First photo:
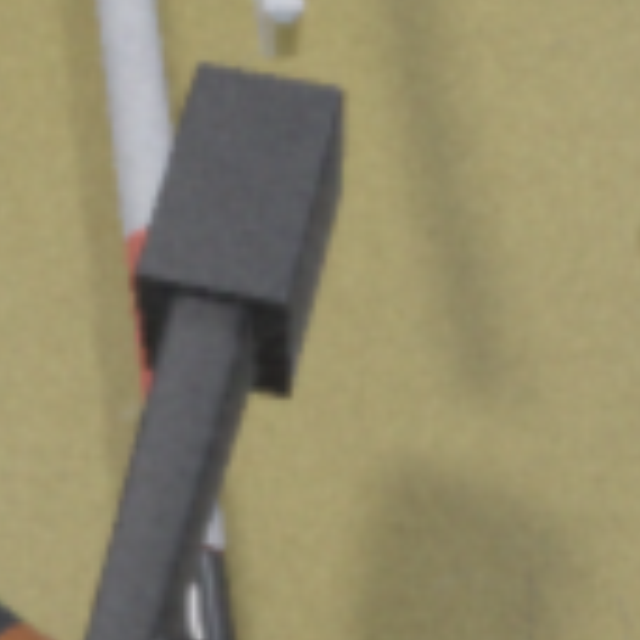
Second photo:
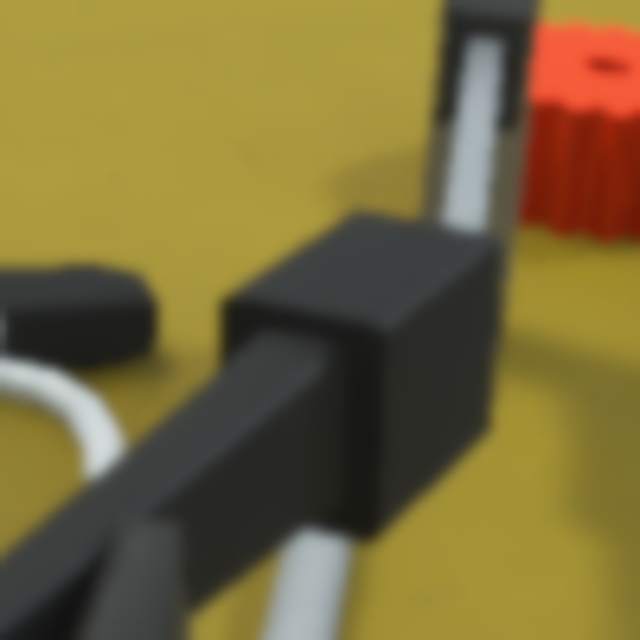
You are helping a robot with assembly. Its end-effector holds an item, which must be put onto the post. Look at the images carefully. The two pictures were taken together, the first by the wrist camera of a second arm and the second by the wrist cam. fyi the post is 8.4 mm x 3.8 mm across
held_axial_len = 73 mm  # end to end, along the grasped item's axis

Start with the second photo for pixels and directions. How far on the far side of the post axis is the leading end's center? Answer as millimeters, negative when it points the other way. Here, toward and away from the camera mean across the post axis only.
-0.5

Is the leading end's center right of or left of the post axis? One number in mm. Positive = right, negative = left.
-2.7

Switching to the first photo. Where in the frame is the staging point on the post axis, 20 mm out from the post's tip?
[310, 205]

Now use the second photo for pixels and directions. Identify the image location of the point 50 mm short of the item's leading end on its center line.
[139, 550]

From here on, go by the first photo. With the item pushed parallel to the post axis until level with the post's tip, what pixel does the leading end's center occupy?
[258, 39]

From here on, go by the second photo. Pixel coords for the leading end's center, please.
[422, 321]

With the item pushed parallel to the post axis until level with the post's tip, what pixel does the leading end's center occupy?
[429, 275]

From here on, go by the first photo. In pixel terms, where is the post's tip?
[283, 40]

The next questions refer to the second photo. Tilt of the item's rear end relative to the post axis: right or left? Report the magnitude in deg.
Left, 21°

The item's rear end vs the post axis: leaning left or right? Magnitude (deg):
Left, 21°

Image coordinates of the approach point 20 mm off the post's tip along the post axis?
[446, 371]

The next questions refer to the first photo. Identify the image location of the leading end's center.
[272, 129]

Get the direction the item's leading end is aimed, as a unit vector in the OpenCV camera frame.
[0.23, -0.84, 0.49]

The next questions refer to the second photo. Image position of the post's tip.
[457, 284]
